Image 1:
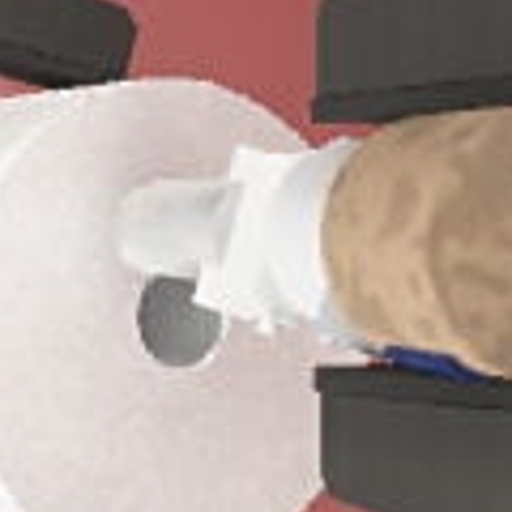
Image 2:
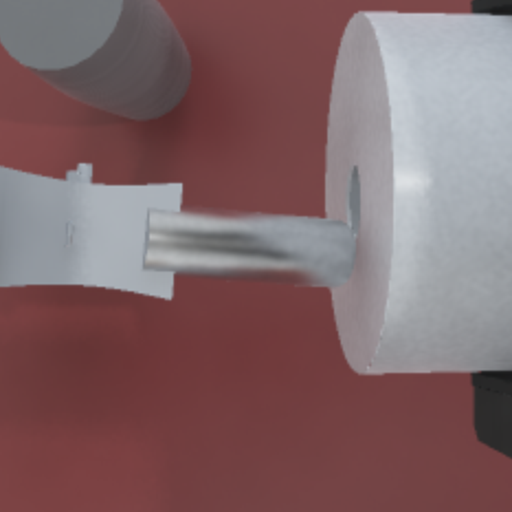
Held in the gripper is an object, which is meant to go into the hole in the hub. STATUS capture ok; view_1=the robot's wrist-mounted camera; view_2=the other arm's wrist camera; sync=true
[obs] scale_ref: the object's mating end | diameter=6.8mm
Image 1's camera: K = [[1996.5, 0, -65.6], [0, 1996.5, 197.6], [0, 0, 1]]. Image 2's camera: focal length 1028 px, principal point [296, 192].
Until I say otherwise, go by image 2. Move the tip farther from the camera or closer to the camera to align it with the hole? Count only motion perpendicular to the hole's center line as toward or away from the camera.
farther
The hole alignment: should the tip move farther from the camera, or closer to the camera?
farther
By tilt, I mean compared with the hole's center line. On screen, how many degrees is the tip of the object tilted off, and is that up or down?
4.9°, down
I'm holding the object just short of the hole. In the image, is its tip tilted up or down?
Down
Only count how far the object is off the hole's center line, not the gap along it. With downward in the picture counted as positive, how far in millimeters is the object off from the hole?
+5.4 mm
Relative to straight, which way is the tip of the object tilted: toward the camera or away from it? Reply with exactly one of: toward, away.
away
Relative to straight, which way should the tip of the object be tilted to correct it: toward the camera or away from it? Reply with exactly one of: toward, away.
toward
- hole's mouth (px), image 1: [183, 317]
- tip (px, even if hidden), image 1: [154, 228]
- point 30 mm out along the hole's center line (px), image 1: [462, 331]
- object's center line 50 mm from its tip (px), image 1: [487, 240]
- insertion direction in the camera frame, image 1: [-0.47, 0.02, 0.88]
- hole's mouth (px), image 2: [353, 201]
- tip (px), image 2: [342, 254]
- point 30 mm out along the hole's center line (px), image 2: [63, 201]
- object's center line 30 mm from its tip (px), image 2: [37, 229]
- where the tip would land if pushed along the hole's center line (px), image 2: [363, 254]
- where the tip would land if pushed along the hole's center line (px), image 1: [138, 228]
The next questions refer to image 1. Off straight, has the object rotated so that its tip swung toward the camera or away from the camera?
Away from the camera
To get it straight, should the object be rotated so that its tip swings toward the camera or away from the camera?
Toward the camera
